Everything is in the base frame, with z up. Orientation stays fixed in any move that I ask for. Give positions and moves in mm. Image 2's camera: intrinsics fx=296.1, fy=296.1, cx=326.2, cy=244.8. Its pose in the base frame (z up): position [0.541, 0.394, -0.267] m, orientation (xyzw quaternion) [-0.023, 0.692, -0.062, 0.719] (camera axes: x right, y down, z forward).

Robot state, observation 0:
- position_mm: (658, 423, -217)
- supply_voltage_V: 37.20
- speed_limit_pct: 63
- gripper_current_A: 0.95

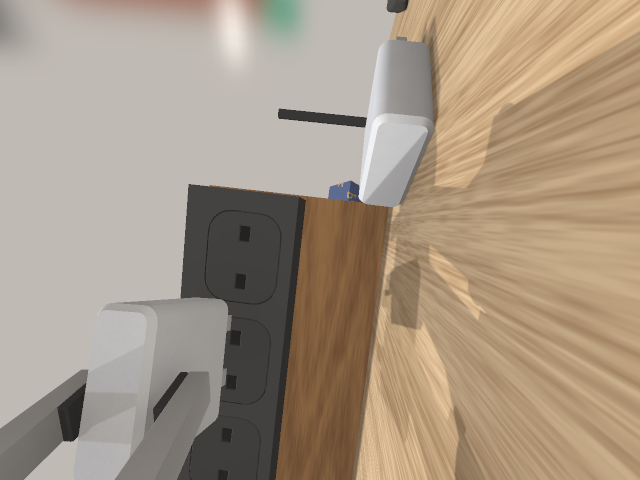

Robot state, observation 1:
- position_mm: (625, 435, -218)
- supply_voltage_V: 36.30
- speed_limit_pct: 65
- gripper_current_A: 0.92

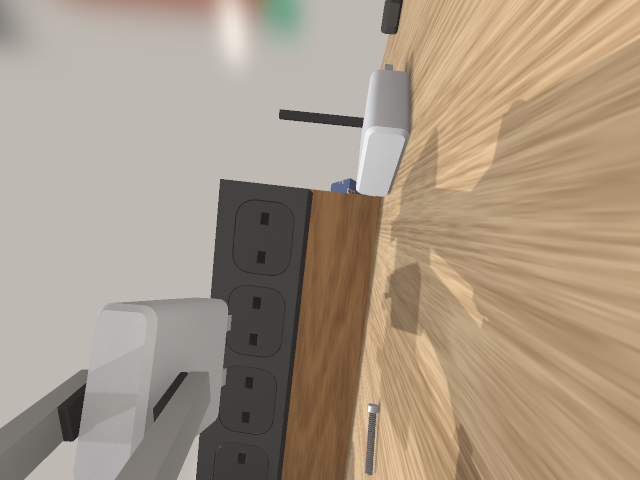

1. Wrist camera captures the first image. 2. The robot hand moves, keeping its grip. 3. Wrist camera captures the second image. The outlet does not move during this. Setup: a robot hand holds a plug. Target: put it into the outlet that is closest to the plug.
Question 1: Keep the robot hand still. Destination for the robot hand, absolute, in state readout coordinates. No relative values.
(625, 435, -218)
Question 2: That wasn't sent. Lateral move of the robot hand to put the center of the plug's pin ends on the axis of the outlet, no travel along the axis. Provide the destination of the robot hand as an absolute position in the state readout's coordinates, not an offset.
(626, 439, -218)
